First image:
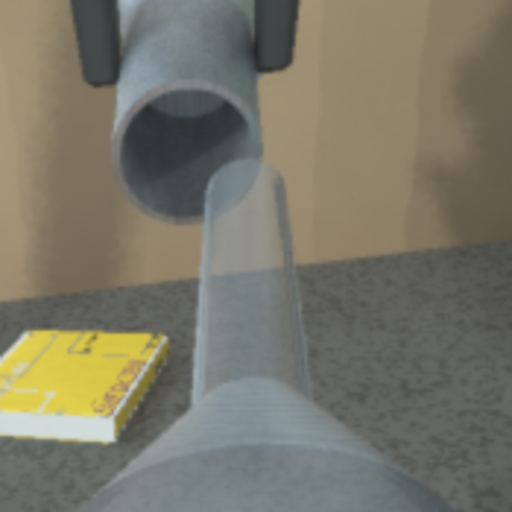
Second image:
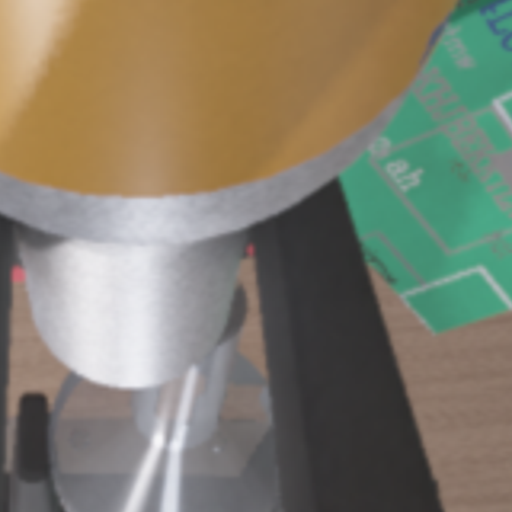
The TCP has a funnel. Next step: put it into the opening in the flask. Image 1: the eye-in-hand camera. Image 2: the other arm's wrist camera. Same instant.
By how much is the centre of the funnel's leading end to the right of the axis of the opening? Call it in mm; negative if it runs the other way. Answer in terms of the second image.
+8.2
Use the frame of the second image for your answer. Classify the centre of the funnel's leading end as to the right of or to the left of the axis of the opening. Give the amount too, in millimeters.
8.2 mm right
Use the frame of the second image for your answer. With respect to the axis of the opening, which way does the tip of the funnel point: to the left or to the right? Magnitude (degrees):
1 deg right
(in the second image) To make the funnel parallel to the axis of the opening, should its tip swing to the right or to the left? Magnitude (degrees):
1 deg left
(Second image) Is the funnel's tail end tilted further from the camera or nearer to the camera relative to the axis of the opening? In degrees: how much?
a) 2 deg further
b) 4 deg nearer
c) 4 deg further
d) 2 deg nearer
a
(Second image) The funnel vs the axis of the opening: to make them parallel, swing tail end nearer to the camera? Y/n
Yes
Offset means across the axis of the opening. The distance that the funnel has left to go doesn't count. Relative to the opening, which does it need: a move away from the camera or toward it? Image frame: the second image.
toward
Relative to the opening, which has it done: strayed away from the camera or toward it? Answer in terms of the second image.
away
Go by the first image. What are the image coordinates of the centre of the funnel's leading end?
(245, 195)
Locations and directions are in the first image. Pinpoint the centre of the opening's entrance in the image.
(186, 156)
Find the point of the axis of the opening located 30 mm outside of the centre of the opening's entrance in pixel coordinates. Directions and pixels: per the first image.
(184, 265)
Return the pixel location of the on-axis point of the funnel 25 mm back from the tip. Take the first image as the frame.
(248, 299)
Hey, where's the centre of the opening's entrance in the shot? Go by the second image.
(129, 290)
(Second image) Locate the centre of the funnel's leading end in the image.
(199, 302)
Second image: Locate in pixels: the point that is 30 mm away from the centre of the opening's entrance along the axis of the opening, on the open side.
(127, 372)
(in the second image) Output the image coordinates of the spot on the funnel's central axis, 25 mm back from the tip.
(185, 360)
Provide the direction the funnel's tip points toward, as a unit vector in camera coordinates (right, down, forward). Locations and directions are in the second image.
[-0.10, -0.44, -0.89]
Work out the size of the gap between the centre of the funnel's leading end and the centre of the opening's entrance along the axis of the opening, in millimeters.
9.2
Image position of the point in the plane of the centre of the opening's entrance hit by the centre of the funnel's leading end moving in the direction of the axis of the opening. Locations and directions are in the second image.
(204, 273)
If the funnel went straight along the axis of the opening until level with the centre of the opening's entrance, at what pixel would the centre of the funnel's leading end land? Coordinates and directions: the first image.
(244, 165)
